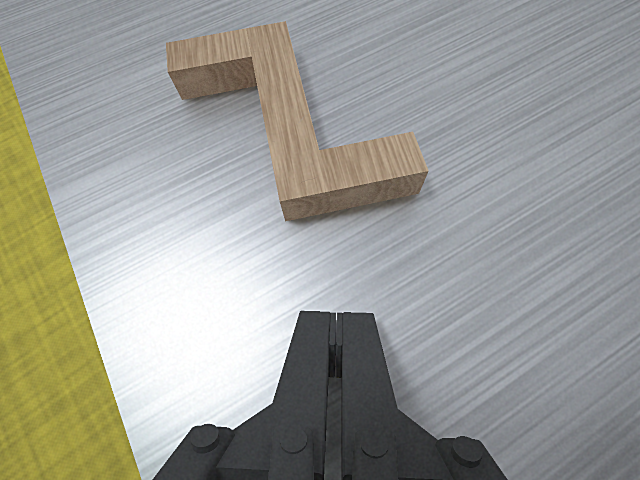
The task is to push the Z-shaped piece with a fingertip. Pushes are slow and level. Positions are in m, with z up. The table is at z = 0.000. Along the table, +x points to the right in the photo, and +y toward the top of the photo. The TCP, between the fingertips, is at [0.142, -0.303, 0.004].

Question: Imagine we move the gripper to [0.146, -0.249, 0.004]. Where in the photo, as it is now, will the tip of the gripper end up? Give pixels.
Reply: [344, 168]

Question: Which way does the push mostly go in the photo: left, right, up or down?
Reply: up

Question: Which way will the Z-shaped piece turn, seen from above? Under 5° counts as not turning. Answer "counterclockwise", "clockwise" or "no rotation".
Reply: counterclockwise

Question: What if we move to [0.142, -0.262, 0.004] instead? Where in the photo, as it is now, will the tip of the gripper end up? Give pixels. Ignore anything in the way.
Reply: [334, 200]

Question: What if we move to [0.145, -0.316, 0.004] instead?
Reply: [348, 374]
